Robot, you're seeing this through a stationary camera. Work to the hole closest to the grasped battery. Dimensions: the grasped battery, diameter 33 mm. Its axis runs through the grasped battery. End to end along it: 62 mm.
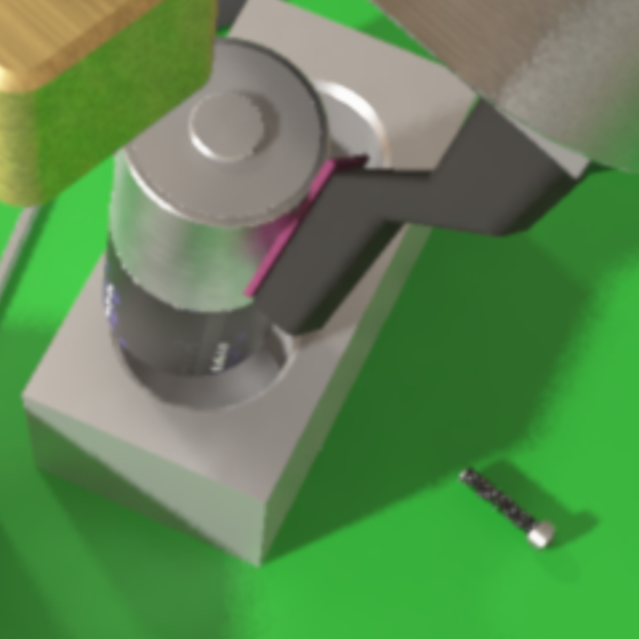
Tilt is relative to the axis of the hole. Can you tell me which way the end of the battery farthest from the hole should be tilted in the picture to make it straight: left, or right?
Left

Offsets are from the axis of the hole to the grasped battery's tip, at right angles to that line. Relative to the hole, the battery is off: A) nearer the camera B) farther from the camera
B

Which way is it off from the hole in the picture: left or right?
Left

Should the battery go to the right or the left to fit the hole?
It should go to the right.

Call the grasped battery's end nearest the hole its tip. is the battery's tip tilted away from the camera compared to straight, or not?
yes

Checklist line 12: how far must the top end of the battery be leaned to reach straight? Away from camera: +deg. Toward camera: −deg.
5°

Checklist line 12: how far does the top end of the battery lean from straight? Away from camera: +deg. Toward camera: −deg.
-5°
